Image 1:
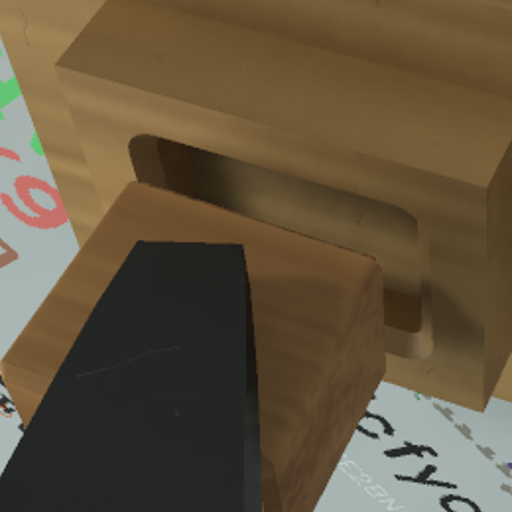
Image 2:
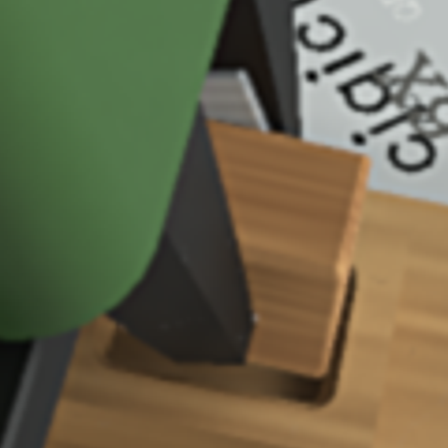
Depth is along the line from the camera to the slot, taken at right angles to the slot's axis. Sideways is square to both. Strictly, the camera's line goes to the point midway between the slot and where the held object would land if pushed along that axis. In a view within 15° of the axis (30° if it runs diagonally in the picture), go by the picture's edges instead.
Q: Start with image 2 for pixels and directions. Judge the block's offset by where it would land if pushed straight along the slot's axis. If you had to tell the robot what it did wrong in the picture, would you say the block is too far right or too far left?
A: I'd say it's too far right.
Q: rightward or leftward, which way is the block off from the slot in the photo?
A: rightward
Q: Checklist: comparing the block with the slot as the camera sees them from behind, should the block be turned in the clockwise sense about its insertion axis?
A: No
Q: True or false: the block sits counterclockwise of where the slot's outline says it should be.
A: False.
